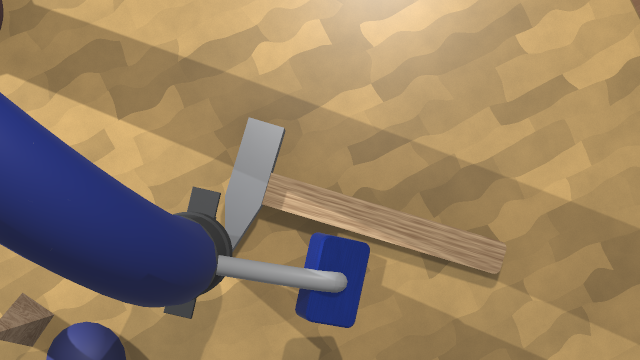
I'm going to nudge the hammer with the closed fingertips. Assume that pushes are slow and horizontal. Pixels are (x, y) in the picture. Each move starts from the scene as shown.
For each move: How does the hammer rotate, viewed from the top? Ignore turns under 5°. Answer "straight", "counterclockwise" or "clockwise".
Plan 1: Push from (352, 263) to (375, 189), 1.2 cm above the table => counterclockwise
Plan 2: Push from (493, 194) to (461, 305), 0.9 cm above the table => clockwise
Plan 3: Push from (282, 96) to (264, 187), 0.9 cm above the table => straight
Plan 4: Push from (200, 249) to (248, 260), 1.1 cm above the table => counterclockwise
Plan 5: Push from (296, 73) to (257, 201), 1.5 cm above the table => straight
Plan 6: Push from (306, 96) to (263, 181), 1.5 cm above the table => straight
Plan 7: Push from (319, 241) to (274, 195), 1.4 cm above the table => counterclockwise
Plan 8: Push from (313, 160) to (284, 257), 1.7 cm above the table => clockwise
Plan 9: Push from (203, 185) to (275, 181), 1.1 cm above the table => straight
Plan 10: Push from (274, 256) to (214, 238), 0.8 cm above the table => clockwise
